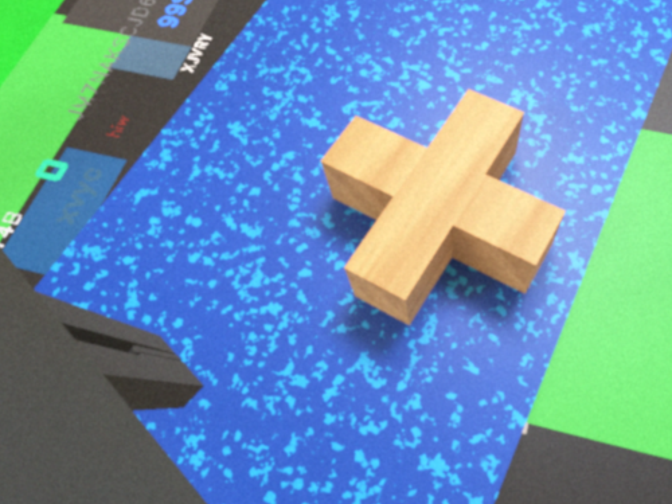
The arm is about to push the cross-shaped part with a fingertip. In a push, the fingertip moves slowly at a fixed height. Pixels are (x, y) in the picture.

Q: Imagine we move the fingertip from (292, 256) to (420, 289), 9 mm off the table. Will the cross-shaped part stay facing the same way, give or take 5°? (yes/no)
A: no
